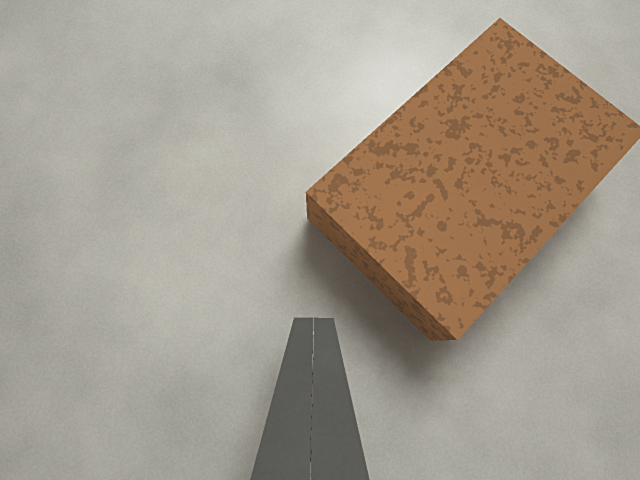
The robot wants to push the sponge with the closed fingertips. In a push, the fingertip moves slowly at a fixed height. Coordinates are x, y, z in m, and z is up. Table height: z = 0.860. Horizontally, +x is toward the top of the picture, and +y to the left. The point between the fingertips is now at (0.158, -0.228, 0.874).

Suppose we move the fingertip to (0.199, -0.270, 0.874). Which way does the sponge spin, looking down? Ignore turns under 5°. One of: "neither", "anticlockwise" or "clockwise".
neither

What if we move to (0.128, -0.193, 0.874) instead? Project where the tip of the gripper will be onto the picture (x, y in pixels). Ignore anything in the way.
(204, 424)

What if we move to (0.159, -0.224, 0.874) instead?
(301, 325)
